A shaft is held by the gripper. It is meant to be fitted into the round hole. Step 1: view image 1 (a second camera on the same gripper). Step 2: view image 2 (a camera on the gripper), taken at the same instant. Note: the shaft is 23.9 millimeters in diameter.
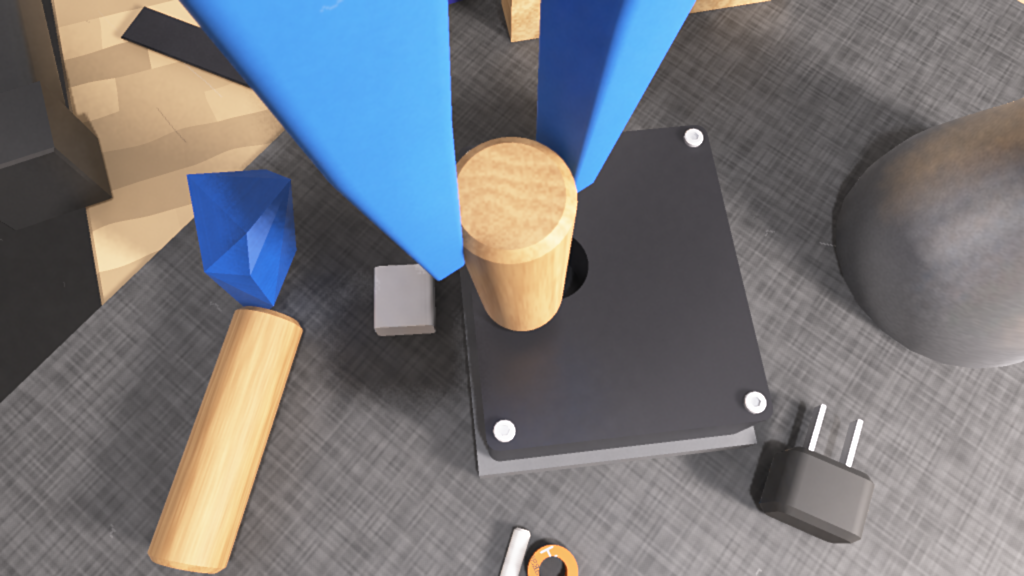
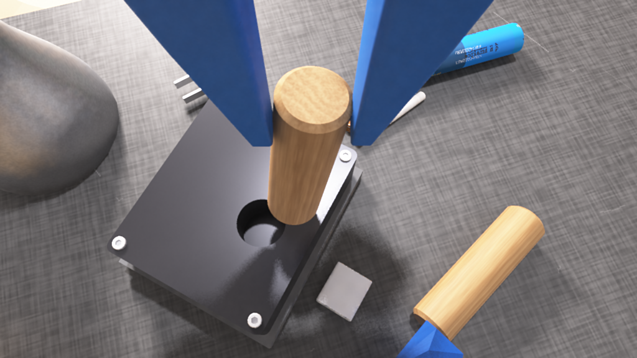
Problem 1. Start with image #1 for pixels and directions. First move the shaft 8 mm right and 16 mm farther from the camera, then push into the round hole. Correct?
Not yet. Tilt the shaft's rear end 8° farther from the camera, pivoting on its tip. Then make that move, and guide it straight in.
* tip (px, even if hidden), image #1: (521, 291)
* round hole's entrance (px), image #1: (551, 264)
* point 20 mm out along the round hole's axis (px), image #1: (555, 239)
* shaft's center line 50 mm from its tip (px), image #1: (516, 246)
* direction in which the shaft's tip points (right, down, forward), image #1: [0.04, 0.21, 0.98]
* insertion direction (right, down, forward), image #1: [-0.01, 0.34, 0.94]
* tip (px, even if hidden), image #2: (293, 201)
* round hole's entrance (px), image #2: (261, 222)
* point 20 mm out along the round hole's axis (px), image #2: (256, 211)
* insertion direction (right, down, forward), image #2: [-0.01, 0.34, 0.94]
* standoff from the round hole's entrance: 14 mm
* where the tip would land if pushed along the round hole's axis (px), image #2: (294, 210)
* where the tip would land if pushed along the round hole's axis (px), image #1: (520, 307)
